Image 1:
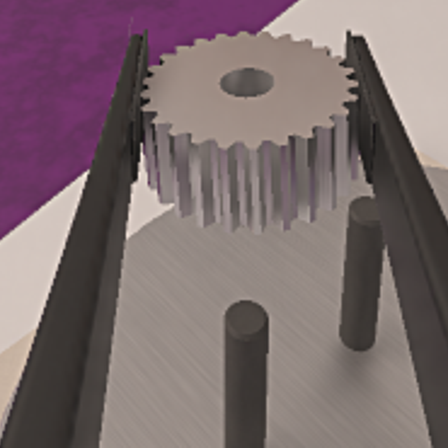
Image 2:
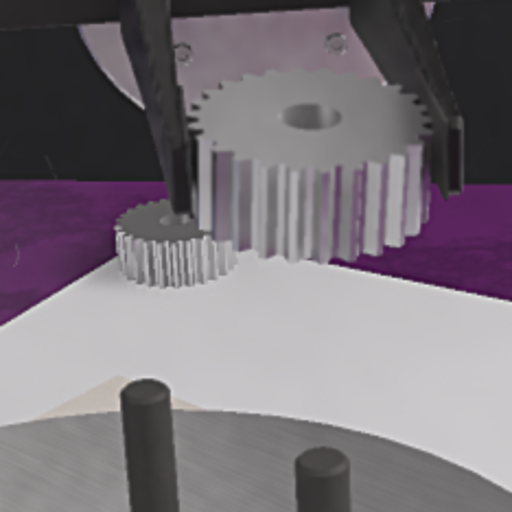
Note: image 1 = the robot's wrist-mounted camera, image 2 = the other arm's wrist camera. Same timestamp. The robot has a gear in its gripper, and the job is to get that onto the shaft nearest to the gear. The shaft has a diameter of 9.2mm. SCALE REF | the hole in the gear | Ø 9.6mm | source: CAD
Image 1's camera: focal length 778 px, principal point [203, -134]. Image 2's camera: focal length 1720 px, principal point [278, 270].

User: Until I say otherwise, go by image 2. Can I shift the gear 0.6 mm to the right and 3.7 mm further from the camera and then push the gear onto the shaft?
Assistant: No. That move goes the wrong way. Tilt the gear's tail end 3.6° to the left and 5.8° further from the camera, pivoting on its bottom. Move the gear 0.6 mm to the right and 3.7 mm nearer to the camera. Then slide it straight on.
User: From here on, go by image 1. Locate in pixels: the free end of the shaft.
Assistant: [246, 317]
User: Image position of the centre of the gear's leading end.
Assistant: [251, 158]
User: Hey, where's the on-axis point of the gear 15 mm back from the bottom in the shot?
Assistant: [247, 83]
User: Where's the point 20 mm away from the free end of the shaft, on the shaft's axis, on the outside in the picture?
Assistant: [247, 242]
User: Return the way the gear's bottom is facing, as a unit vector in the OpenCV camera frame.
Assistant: [0.06, 0.96, 0.26]
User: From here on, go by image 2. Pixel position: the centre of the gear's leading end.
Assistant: [308, 204]
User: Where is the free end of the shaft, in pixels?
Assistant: [321, 458]
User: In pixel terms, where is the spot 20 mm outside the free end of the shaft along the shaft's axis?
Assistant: [317, 350]
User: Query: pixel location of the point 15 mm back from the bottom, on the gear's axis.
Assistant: [310, 118]
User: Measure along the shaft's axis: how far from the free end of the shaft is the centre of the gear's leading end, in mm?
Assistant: 44.0 mm
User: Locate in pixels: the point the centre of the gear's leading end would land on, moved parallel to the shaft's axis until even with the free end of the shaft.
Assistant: [317, 447]
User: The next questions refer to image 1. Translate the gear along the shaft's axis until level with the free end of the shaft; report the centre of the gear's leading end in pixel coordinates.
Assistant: [248, 333]
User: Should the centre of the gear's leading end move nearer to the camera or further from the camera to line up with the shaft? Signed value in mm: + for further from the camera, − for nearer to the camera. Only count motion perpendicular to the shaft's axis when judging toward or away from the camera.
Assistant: 3.7
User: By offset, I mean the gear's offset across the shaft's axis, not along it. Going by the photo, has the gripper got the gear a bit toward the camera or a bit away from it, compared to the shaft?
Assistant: A bit toward the camera, 3.7 mm.
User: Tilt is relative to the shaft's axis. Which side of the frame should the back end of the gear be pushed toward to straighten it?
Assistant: Right
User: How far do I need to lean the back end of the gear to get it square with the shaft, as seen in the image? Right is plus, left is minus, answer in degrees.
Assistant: 3.4°
